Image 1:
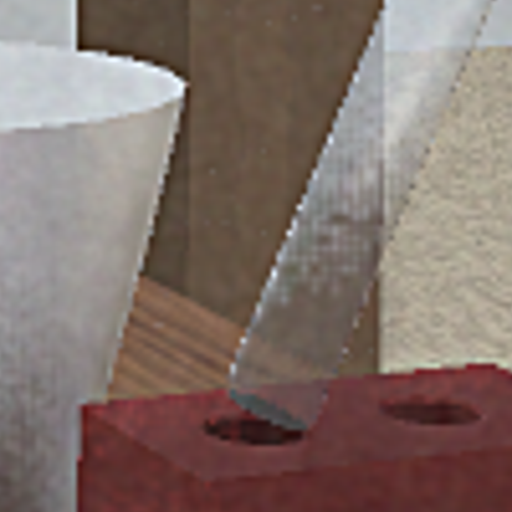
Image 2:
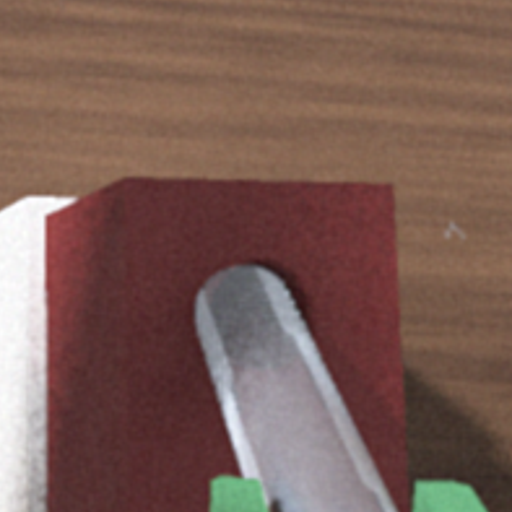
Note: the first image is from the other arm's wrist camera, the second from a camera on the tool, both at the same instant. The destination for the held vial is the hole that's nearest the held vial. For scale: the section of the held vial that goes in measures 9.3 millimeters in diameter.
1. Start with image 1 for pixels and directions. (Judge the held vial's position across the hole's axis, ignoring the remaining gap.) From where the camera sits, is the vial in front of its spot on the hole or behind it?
in front
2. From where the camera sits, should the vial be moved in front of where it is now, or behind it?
behind
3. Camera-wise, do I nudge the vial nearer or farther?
farther
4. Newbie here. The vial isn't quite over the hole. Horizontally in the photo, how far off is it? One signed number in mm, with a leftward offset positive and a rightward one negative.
-1.0 mm
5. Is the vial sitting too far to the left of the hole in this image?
No
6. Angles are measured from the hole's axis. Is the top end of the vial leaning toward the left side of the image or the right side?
Right side
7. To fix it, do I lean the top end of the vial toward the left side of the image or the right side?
Left side
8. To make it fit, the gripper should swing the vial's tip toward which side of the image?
Right
